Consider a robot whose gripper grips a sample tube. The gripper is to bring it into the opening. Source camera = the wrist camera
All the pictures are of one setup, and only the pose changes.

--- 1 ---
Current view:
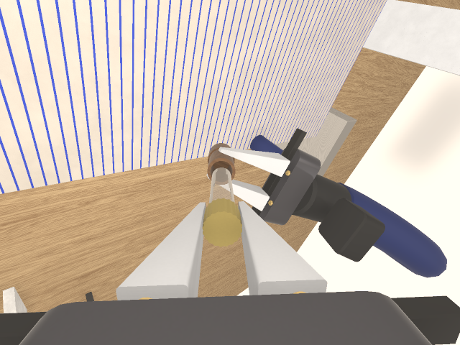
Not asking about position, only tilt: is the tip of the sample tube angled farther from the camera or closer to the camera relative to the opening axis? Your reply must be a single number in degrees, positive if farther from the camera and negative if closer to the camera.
0
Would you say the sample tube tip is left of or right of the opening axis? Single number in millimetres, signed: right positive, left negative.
0
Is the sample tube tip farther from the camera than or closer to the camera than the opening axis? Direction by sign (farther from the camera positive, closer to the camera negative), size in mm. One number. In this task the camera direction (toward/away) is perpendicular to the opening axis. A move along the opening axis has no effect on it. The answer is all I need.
0
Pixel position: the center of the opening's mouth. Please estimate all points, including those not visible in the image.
(221, 171)

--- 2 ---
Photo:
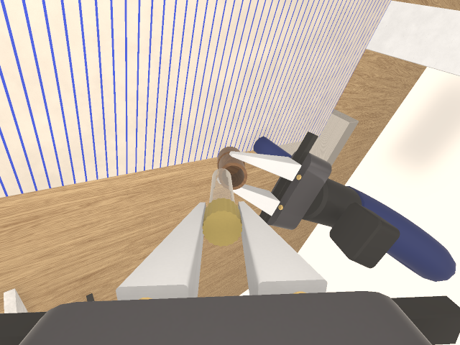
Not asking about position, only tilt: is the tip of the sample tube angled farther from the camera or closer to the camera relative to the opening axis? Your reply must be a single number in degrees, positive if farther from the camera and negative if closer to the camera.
1
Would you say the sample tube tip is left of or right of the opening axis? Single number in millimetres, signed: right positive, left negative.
-9
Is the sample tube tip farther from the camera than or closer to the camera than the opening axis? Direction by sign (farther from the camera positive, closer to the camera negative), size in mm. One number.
-3
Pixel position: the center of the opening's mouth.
(233, 176)

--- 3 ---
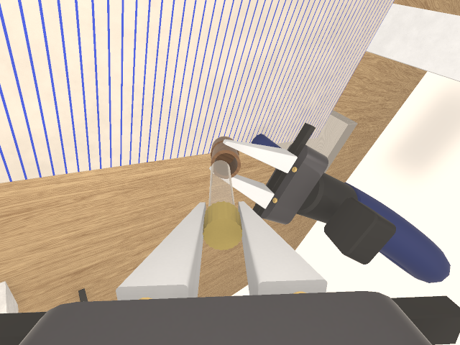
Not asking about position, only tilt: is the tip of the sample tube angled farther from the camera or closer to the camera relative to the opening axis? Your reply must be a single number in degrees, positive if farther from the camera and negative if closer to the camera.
-7
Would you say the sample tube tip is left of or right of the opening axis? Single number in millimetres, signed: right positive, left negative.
-4
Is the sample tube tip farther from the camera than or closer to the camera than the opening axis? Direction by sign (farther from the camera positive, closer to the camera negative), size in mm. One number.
2
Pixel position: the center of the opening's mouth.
(225, 164)

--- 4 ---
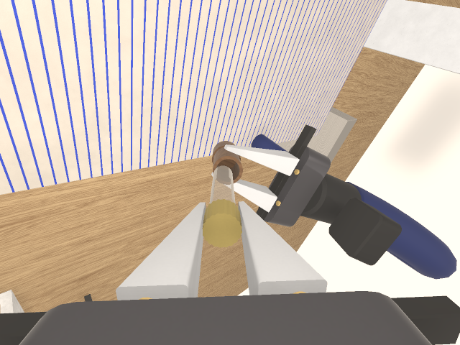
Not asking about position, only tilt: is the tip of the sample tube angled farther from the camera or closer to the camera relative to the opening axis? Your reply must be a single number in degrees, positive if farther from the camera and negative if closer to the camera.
-2
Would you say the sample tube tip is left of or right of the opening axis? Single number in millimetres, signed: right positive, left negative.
-4
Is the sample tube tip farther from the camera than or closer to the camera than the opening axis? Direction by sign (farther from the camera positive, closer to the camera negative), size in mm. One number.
2
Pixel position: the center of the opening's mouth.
(227, 170)

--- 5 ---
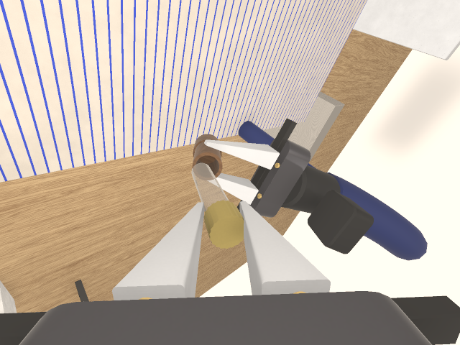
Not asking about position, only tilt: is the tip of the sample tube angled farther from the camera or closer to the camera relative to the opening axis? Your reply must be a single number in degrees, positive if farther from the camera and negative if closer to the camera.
0
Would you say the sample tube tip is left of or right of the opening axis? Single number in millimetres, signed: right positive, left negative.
-5
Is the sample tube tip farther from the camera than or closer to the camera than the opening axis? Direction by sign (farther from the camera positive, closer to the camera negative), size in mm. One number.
2
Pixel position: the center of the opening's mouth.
(207, 166)

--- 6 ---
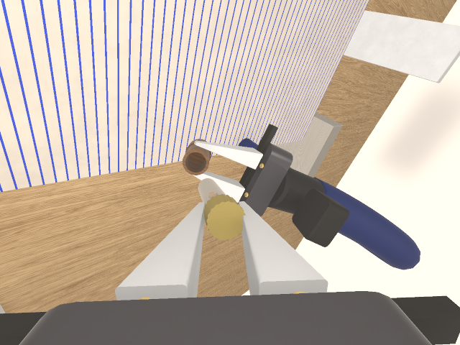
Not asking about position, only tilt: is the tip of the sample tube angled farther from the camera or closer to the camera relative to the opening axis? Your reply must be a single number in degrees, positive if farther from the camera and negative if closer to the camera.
9
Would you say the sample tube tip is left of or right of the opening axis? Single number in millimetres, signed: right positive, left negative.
12
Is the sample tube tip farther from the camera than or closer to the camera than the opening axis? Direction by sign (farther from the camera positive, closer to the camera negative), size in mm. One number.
11
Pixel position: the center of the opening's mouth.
(195, 162)

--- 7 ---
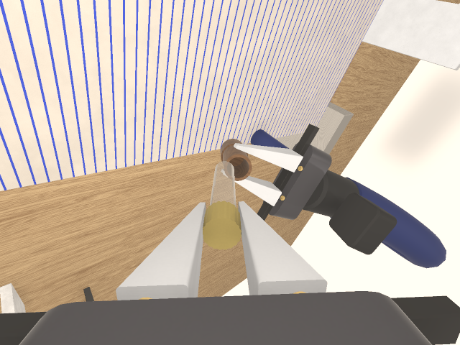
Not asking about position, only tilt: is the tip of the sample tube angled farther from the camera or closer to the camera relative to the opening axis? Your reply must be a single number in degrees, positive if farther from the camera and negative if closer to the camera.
-4
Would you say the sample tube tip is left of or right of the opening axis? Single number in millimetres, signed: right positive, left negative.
-10
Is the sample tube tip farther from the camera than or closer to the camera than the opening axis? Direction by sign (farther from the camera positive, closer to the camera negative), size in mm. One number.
-5
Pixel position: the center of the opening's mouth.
(238, 167)

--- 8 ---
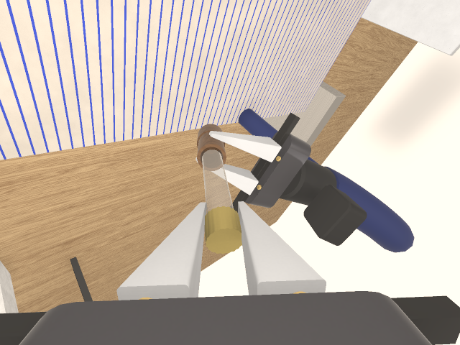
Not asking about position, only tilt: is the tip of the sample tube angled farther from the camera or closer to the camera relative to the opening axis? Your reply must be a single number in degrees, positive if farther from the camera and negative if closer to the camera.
-9
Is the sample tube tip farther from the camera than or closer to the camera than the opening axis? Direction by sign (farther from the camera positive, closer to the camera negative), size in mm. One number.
-4
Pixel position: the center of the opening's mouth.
(211, 157)
